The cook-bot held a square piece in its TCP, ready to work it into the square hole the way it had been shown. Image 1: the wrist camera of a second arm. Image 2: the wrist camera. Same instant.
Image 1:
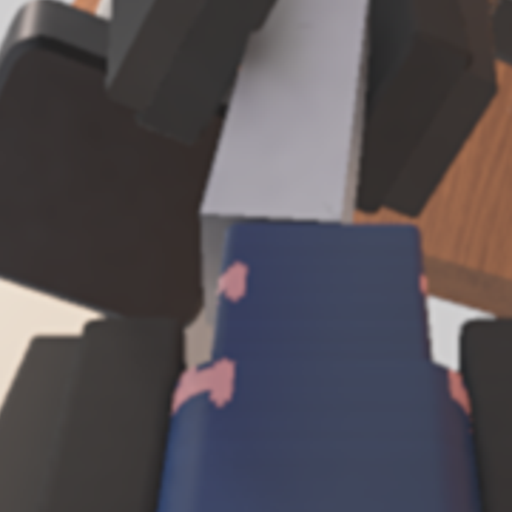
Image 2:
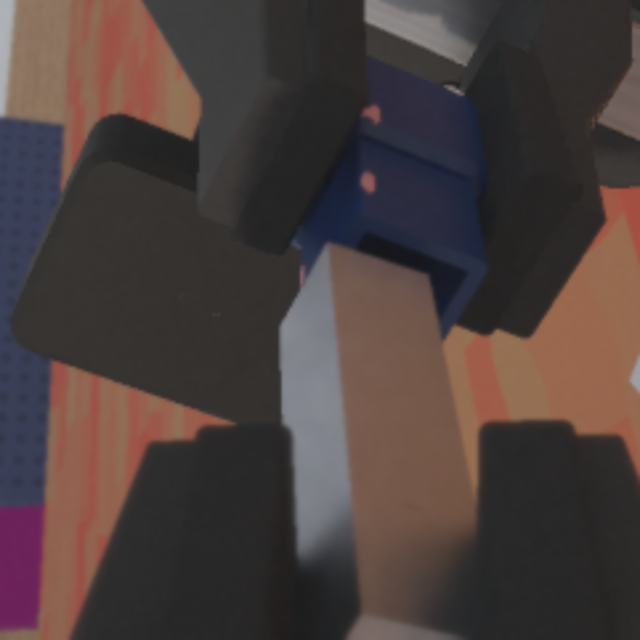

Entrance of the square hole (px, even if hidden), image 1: (323, 302)
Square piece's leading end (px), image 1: (271, 274)
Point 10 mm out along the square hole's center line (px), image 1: (324, 191)
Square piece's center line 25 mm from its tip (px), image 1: (312, 50)
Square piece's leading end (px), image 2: (353, 301)
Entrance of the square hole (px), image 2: (392, 295)
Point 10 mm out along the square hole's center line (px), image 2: (397, 390)
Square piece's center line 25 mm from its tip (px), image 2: (390, 611)
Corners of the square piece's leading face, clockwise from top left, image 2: (327, 242), (428, 275), (378, 357), (279, 327)
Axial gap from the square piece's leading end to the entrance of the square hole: 2.0 mm
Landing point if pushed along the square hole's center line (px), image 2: (353, 283)
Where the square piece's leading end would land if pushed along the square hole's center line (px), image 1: (270, 298)

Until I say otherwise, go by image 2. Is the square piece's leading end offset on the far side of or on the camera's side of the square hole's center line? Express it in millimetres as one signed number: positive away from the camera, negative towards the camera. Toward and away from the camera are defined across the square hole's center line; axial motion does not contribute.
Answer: -1.3

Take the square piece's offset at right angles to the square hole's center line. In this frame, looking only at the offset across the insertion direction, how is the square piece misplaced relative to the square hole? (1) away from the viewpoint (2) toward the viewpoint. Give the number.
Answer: 2

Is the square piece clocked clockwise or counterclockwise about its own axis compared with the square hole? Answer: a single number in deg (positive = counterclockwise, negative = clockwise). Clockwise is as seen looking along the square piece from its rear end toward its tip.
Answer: 0

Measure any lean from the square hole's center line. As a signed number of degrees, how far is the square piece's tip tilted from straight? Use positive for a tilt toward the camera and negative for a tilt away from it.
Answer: +2°

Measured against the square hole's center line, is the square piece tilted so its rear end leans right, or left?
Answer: Right

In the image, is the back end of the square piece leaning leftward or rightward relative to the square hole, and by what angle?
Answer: Rightward, 4°

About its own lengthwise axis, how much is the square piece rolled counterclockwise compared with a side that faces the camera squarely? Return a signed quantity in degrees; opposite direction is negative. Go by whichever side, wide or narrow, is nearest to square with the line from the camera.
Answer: -31

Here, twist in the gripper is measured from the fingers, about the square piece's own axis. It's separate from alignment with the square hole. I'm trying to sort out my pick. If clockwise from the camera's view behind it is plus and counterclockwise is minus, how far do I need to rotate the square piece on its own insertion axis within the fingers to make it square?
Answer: -27°

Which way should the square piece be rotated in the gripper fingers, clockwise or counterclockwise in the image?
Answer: Counterclockwise
